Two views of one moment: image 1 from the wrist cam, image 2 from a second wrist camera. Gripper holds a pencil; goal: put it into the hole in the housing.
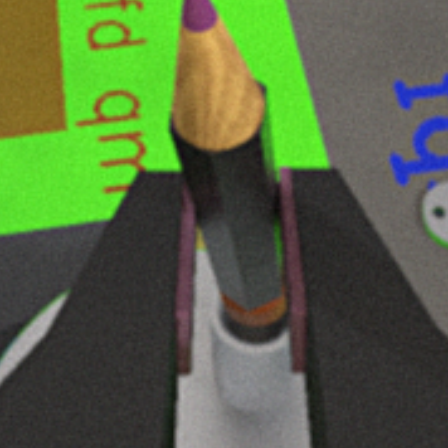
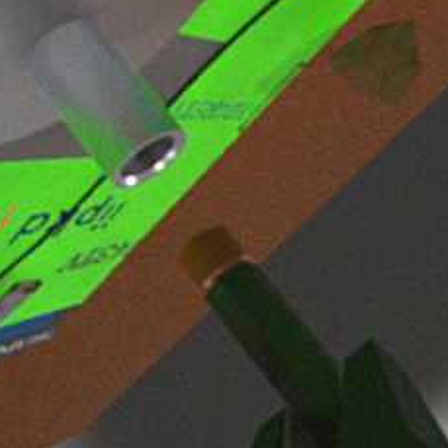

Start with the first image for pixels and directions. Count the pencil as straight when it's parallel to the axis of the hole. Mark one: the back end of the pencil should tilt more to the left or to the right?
right

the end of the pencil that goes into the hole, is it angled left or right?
right

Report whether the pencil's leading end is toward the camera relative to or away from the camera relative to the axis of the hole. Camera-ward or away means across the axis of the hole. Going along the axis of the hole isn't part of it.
toward

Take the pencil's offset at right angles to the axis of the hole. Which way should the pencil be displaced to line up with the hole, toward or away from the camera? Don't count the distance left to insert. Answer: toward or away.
away

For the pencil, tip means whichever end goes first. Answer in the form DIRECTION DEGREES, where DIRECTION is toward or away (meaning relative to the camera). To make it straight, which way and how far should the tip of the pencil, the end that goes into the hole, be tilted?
toward 10

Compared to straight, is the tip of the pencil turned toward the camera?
No
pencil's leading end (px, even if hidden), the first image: [256, 292]
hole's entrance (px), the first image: [256, 308]
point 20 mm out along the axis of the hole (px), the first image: [257, 252]
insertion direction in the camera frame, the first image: [0.00, 0.64, 0.77]
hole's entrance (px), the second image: [150, 160]
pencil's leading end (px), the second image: [201, 244]
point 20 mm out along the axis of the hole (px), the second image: [216, 243]
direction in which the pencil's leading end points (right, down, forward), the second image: [-0.62, -0.73, 0.29]
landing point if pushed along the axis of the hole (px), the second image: [132, 155]
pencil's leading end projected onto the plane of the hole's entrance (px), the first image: [254, 347]
